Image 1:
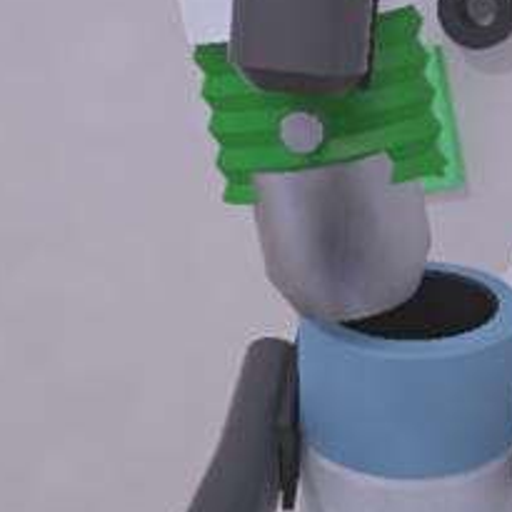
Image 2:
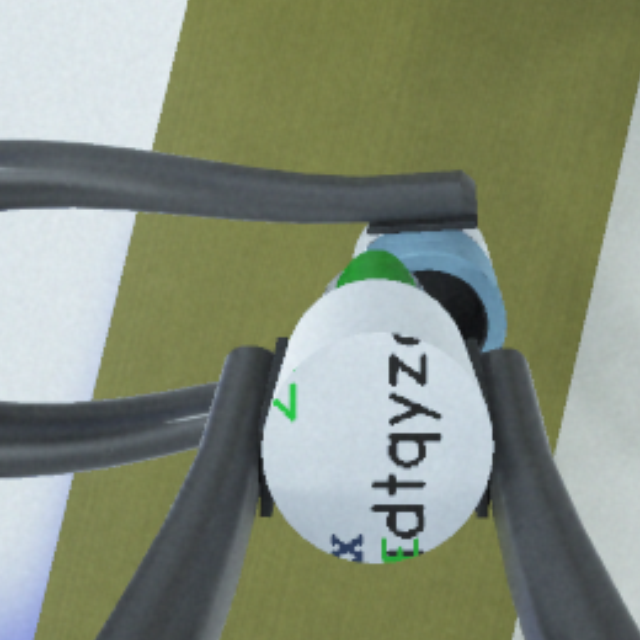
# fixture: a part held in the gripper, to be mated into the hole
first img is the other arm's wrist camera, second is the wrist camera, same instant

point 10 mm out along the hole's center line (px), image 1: (414, 206)
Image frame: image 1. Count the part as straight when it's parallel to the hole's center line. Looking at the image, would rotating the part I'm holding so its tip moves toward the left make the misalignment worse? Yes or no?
No
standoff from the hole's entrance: 3.9 mm
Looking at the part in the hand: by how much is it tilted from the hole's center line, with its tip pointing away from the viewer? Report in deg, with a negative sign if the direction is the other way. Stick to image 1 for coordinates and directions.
-2
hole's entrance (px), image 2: (427, 327)
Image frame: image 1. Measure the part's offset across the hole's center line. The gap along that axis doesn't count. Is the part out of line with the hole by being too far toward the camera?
Yes
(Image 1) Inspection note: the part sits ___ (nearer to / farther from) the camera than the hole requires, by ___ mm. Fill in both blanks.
Nearer to, 7.0 mm
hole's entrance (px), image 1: (412, 301)
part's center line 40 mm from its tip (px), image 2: (377, 418)
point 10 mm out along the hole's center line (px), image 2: (431, 361)
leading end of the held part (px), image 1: (357, 294)
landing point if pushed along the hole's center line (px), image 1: (357, 333)
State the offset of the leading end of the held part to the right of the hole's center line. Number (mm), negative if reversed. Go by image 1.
-5.4
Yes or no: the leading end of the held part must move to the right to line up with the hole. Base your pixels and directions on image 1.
yes
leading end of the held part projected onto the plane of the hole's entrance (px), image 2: (374, 298)
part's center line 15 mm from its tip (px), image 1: (327, 138)
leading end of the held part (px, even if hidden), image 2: (374, 310)
